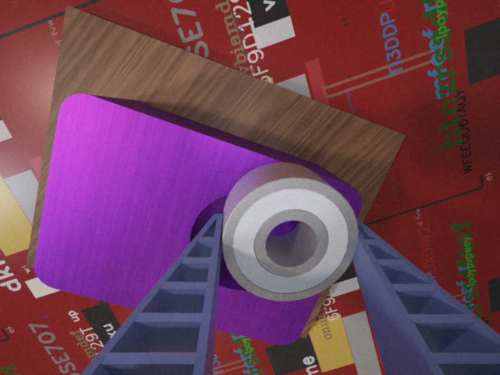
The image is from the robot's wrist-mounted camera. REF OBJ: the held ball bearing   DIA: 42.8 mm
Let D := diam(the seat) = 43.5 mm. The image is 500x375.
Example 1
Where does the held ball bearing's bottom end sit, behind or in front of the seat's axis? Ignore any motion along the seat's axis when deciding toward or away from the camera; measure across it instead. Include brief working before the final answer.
Leading end at (279, 217), seat at (244, 243)
Gap along the axis ≈ 2.5 mm
Pushed straight in, it lands at (278, 214)
Its miss has a component of 22.3 px toward the viewer
Scale that way ≈ 2.31 px/mm
Offset = 22.3 / 2.31 = 9.7 mm
Final answer: in front

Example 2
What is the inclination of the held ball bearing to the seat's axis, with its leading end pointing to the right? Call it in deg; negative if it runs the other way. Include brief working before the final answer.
Leading end at (279, 217)
20 mm back along its center line: (290, 242)
If it were straight, that would be at (288, 241)
The difference has a component of 2.0 px to the right
At about 3.21 px/mm, that's 2.0 / 3.21 = 0.6 mm
Its rear end leans asin(0.6 / 20) = 2° that way, so its leading end points to the left
Final answer: -2

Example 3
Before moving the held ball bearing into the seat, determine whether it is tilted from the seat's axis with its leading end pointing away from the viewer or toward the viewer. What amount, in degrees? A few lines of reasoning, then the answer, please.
If it were straight, the held ball bearing would be seen about 23° from end-on
It's seen about 26° from end-on
Its rear end leans 26 - 23 = 3° away from the viewer, so its leading end points toward the viewer
Final answer: toward, 3°
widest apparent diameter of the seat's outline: 108 px
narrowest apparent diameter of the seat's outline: 97 px
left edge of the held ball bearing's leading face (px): (224, 228)
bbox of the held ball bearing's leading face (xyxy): [223, 162, 333, 265]
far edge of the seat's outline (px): (254, 289)
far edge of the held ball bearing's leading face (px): (286, 264)
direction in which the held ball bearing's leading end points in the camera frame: [-0.08, -0.30, 0.95]
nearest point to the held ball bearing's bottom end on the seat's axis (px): (244, 246)
